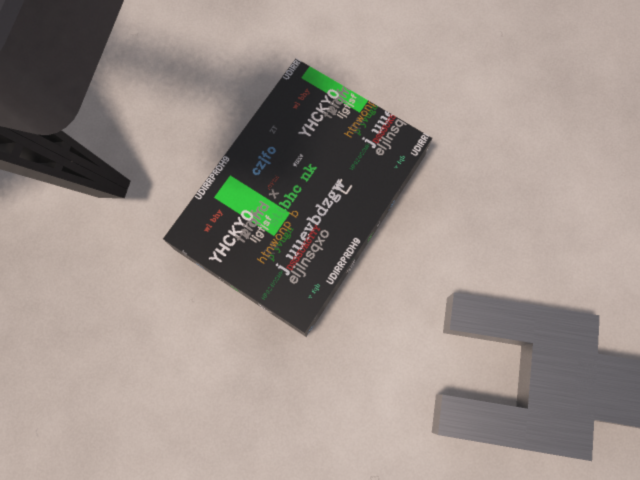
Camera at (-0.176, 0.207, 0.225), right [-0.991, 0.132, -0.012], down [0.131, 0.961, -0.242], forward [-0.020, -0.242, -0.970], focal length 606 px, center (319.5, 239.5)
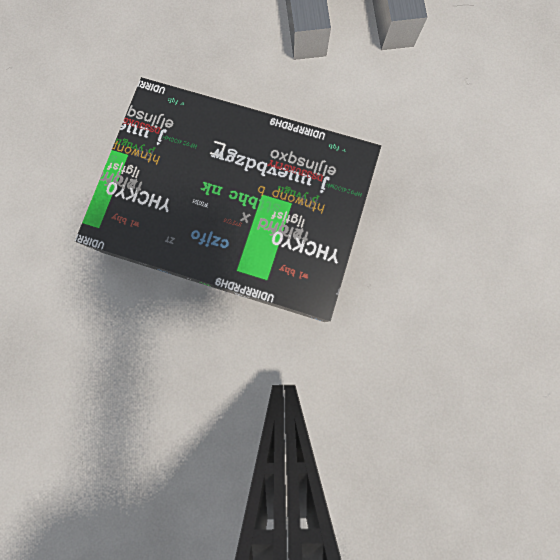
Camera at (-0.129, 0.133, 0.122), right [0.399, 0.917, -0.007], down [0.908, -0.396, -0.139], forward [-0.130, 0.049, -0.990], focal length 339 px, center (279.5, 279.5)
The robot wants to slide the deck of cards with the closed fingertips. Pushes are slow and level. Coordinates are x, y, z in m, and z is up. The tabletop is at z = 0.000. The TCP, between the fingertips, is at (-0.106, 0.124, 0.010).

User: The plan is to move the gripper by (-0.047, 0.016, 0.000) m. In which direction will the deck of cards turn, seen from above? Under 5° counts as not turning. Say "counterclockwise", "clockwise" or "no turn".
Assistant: counterclockwise

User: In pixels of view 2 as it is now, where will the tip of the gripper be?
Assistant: (271, 252)

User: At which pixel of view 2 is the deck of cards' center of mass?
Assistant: (234, 202)

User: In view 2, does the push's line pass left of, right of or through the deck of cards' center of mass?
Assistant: Right of it

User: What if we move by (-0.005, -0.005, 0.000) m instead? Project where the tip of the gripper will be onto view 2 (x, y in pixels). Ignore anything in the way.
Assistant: (262, 396)

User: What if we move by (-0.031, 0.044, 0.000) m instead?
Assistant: (368, 262)
